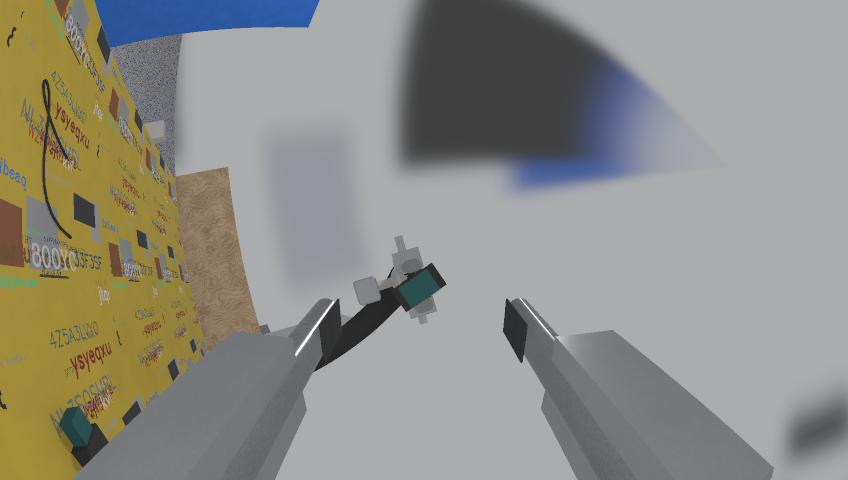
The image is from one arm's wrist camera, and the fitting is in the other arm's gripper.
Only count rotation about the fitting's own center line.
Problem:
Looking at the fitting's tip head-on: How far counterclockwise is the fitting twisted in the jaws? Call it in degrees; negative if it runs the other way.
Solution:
18
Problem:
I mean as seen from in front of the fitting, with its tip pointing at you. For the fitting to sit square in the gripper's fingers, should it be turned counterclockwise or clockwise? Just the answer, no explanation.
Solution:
clockwise
